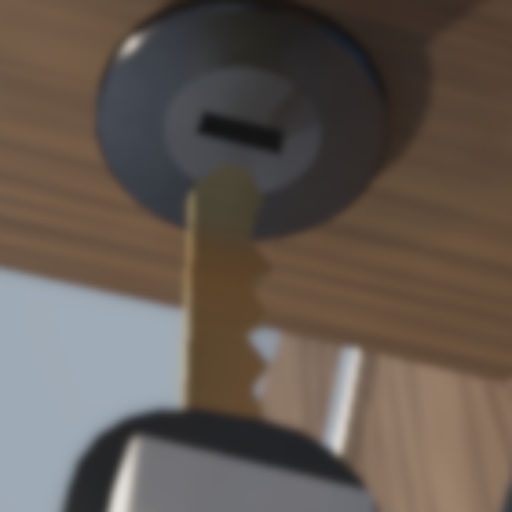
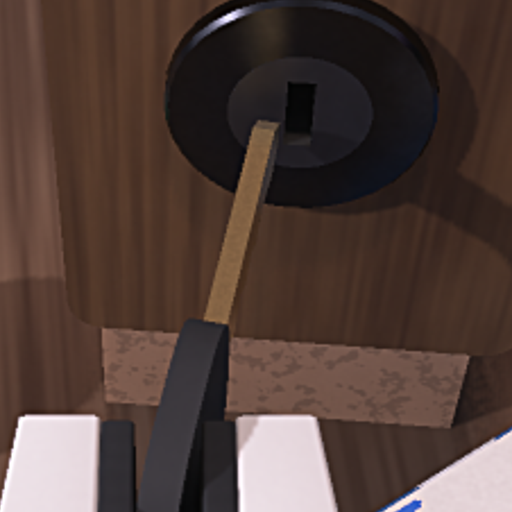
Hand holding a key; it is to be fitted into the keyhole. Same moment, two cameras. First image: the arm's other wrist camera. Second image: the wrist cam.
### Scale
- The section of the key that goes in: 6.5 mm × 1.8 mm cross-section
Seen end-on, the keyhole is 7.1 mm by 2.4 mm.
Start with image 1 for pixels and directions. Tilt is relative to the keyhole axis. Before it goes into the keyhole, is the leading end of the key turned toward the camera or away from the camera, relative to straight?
toward
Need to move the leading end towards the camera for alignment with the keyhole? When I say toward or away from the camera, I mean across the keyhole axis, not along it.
Yes
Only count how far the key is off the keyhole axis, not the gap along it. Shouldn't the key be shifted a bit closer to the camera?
Yes
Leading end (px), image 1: (232, 173)
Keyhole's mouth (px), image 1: (242, 132)
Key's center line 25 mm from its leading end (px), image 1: (226, 431)
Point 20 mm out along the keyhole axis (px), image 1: (231, 302)
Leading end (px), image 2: (268, 130)
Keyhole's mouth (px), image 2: (299, 114)
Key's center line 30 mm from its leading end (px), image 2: (196, 419)
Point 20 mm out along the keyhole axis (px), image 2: (287, 290)
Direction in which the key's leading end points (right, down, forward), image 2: [0.22, -0.85, 0.48]
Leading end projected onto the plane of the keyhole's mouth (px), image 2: (270, 112)
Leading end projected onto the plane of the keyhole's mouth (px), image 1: (233, 156)
